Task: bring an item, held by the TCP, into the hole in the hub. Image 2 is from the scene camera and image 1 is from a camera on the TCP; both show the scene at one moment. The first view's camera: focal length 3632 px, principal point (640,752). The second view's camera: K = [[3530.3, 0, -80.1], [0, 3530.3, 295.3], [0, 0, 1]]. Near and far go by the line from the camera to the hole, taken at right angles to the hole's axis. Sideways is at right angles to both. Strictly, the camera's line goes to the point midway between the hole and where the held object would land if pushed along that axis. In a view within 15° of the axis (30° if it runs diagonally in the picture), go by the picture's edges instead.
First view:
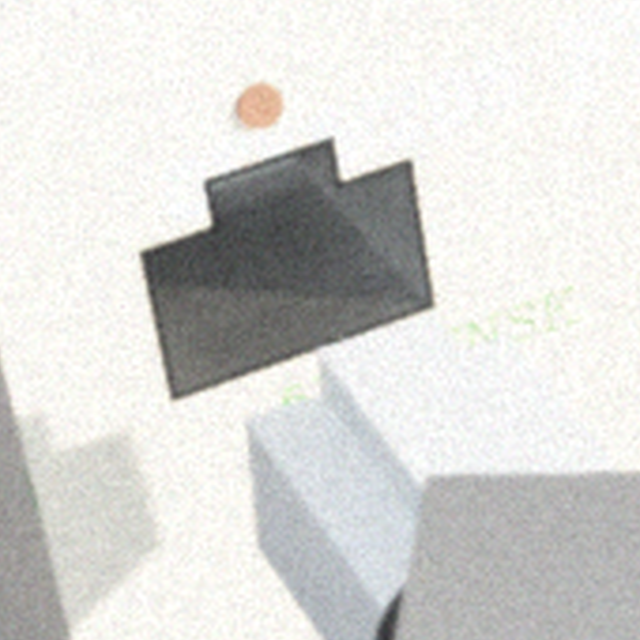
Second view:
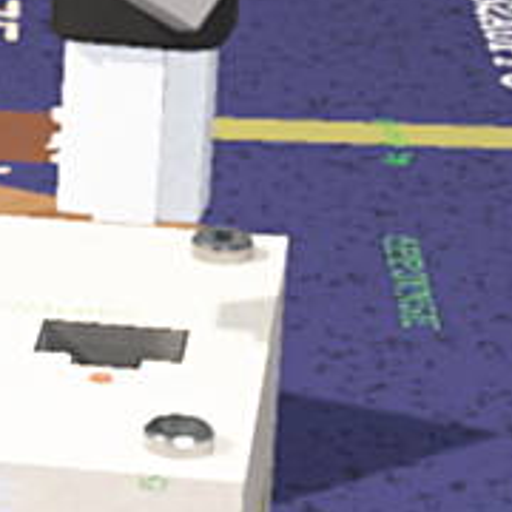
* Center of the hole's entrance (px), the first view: (291,280)
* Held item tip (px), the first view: (380,438)
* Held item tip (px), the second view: (133,209)
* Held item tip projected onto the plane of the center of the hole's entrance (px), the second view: (127,336)
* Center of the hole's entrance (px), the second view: (112,340)
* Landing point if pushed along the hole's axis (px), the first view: (270,313)
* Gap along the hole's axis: 11 mm
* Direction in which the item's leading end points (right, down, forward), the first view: [-0.46, -0.60, 0.65]
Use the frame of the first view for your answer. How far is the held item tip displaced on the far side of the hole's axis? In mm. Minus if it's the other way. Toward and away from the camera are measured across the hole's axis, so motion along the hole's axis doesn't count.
1
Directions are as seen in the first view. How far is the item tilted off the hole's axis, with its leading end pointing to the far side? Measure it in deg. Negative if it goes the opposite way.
-5
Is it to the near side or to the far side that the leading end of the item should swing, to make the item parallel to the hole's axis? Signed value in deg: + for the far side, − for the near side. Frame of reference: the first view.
5
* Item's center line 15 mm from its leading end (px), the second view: (143,32)
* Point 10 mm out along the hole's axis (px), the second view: (117,229)
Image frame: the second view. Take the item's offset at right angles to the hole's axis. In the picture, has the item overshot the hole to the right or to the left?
It has overshot to the right.
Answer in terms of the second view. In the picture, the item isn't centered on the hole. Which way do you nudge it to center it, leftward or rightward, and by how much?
Leftward, 1 mm
